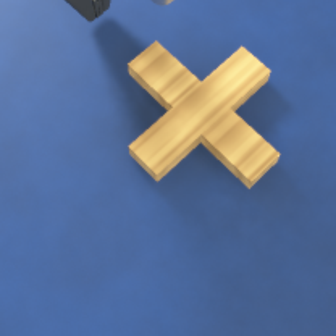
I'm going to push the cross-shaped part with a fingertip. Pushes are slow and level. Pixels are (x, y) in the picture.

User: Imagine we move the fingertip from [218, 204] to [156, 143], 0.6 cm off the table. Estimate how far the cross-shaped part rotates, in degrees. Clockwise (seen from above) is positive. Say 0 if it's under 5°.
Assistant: 21
